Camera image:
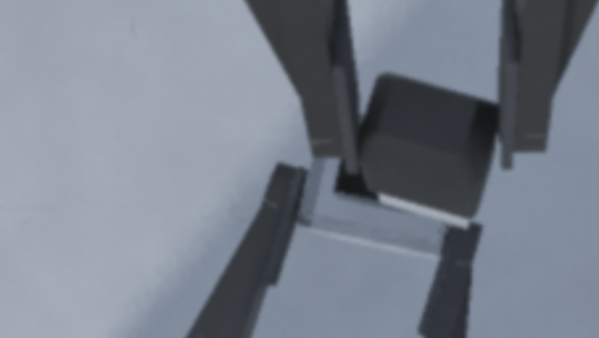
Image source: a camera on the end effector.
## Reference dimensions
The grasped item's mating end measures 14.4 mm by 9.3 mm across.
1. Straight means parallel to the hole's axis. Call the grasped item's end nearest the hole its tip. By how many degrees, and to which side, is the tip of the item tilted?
2° to the right

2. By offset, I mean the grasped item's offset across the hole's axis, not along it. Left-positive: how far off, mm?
-8.7 mm

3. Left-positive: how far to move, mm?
8.7 mm

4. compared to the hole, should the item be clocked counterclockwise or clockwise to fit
counterclockwise

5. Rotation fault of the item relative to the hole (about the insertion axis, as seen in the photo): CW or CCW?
CW

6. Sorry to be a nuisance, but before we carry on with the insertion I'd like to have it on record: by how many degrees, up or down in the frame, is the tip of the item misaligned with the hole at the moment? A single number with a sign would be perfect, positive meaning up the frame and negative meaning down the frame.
-7°

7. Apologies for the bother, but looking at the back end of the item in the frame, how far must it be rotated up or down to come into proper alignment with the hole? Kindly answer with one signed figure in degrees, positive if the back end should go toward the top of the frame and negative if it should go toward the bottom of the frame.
-7°

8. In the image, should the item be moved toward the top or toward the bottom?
Top

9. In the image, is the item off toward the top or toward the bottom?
Bottom
